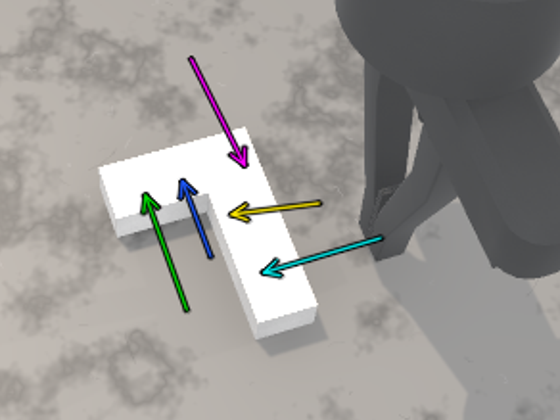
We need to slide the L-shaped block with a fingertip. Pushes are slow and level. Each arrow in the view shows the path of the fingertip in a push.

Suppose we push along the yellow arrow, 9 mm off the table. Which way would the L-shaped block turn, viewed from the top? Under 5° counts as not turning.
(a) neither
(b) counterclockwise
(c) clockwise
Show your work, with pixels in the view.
The push goes from [319, 203] to [231, 214].
In the view, it goes mostly left.
The center of mass is at [219, 217].
The push's line passes through the center of mass.
Pushing left, through the center of mass, slides it with almost no turn.
Answer: a
